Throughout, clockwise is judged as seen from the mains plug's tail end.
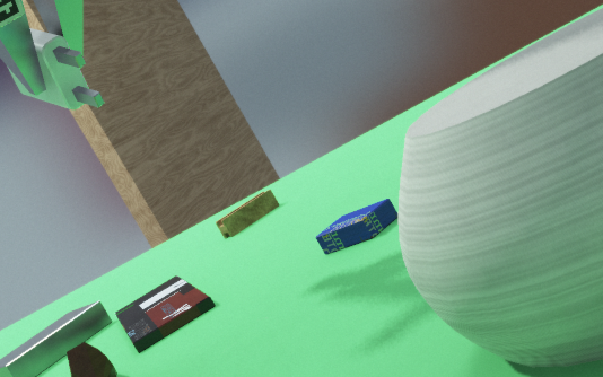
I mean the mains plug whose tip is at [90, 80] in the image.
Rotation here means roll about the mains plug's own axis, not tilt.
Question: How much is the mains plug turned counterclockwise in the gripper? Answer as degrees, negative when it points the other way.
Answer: -4.8
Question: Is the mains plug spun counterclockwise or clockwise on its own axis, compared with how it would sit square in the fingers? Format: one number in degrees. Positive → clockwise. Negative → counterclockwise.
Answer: 4.8
